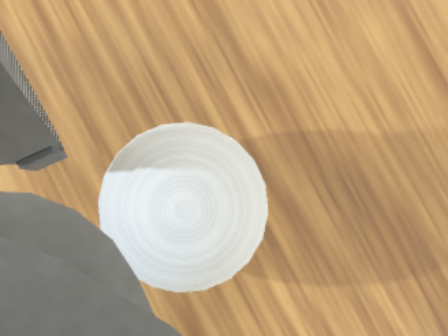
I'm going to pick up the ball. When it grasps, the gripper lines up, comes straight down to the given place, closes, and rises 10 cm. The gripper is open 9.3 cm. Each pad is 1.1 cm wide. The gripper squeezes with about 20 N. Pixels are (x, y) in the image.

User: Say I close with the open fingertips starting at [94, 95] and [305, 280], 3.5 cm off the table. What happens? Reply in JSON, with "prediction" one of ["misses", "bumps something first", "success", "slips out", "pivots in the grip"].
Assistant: {"prediction": "success"}
